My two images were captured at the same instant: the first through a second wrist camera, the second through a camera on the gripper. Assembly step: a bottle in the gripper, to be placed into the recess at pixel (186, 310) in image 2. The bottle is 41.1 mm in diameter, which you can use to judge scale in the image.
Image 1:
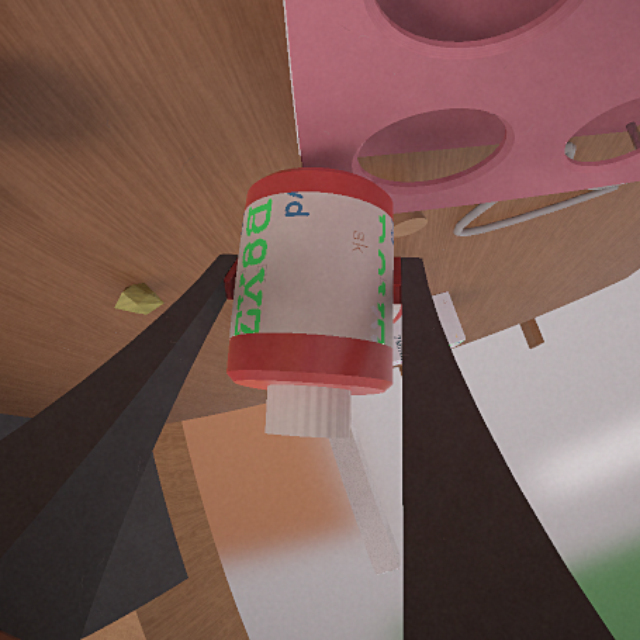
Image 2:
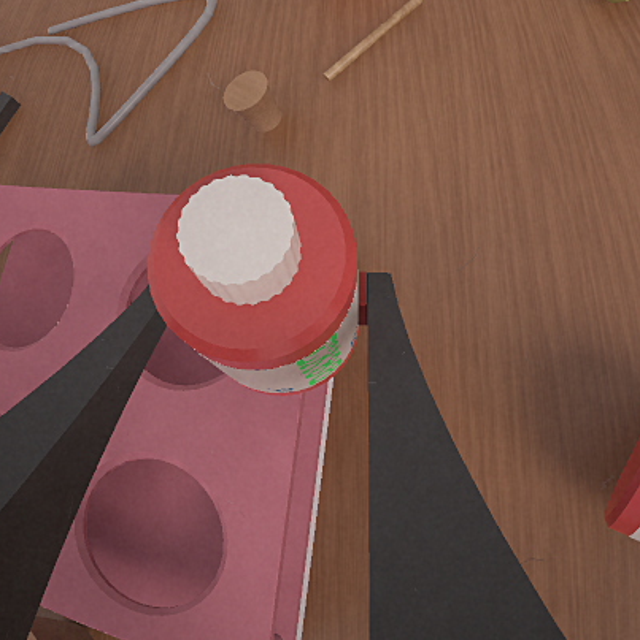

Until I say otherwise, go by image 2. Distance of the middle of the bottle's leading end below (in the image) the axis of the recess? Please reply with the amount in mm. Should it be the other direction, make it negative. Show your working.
Leading end at (282, 322), recess at (186, 310)
Gap along the axis ≈ 12.0 mm
Pushed straight in, it lands at (294, 332)
Its miss has a component of 22.9 px toward the bottom of the picture
Scale that way ≈ 3.2 px/mm
Offset = 22.9 / 3.2 = 7.2 mm
Final answer: 7.2
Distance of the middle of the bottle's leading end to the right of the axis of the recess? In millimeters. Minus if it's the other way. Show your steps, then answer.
Leading end at (282, 322), recess at (186, 310)
Gap along the axis ≈ 12.0 mm
Pushed straight in, it lands at (294, 332)
Its miss has a component of 110.6 px right
Scale that way ≈ 3.14 px/mm
Offset = 110.6 / 3.14 = 35.2 mm
Final answer: 35.2
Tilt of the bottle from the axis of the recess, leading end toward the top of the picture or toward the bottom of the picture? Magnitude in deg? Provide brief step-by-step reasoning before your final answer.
Leading end at (282, 322)
50 mm back along its center line: (249, 257)
If it were straight, that would be at (210, 254)
The difference has a component of 3.1 px toward the bottom of the picture
At about 4.8 px/mm, that's 3.1 / 4.8 = 0.6 mm
Its tail end leans asin(0.6 / 50) = 1° that way, so its leading end points toward the top of the picture
Final answer: up, 1 deg
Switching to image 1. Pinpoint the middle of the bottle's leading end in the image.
(320, 199)
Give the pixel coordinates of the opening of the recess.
(434, 157)
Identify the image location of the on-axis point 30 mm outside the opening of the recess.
(454, 248)
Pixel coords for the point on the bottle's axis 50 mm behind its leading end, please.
(309, 379)
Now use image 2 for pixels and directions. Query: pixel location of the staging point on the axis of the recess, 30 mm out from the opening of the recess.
(139, 277)
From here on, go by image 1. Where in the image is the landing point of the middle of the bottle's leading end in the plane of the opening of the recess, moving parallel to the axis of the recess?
(316, 162)
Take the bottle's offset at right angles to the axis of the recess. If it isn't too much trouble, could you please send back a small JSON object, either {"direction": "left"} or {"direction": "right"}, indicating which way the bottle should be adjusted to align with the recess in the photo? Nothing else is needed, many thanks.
{"direction": "right"}
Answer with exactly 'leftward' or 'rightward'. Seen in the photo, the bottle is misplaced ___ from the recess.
leftward
